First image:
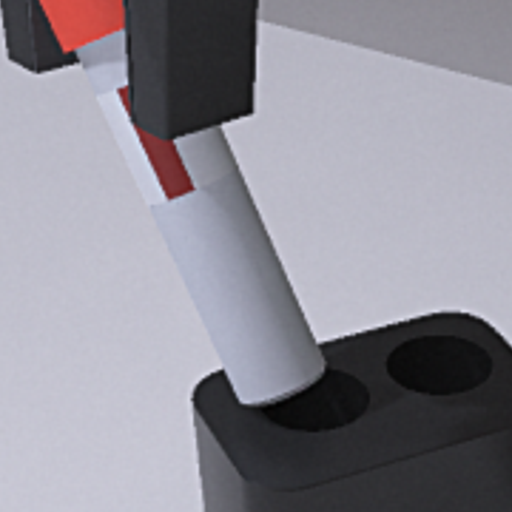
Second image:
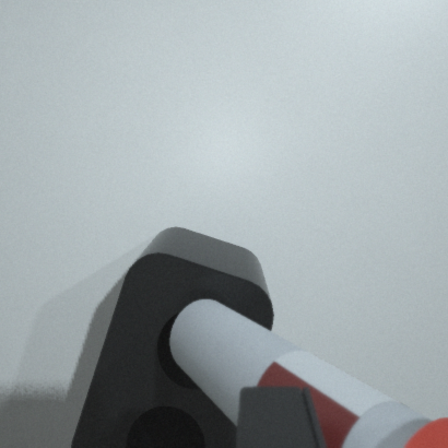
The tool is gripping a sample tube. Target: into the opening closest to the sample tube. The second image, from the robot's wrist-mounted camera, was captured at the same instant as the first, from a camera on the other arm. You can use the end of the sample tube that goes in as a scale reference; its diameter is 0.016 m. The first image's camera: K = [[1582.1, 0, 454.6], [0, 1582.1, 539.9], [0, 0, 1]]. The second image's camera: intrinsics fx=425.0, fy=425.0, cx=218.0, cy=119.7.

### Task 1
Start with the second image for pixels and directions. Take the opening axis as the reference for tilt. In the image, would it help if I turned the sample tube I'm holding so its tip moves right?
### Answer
Yes
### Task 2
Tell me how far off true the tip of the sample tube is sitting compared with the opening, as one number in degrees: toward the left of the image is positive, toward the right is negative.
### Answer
26.1°
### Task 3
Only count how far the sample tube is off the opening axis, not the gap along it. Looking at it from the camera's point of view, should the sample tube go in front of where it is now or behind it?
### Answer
behind
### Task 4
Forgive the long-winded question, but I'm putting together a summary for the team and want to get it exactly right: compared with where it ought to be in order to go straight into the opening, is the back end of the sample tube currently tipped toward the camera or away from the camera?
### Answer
Toward
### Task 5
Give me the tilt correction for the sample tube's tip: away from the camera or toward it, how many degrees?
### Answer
Toward the camera, 9.4°
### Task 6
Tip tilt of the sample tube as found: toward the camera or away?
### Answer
As found, the tip is tilted 9.4° away from the camera.
